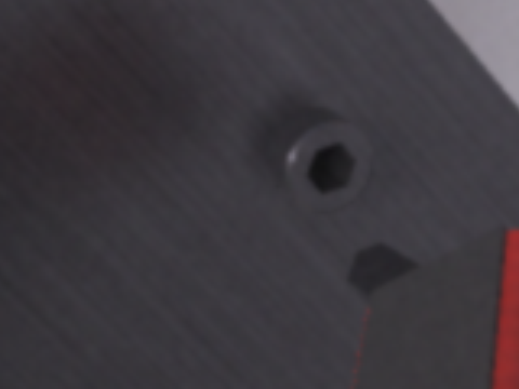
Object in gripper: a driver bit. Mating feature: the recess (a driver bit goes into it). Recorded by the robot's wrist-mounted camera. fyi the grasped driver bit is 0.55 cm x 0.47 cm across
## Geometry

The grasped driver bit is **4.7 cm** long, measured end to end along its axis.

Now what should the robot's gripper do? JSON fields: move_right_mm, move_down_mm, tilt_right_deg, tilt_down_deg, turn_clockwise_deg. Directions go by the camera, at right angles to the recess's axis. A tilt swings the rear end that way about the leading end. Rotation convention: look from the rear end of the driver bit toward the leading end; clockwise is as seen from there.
{"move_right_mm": 4.3, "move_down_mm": -2.9, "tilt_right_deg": -3, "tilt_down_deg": 3, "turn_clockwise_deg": -1}
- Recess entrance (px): (331, 168)
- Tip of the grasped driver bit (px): (371, 269)
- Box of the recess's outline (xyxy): [306, 142, 355, 193]
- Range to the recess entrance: 20.1 cm
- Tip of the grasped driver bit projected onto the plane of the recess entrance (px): (293, 201)
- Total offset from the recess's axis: 5.2 mm
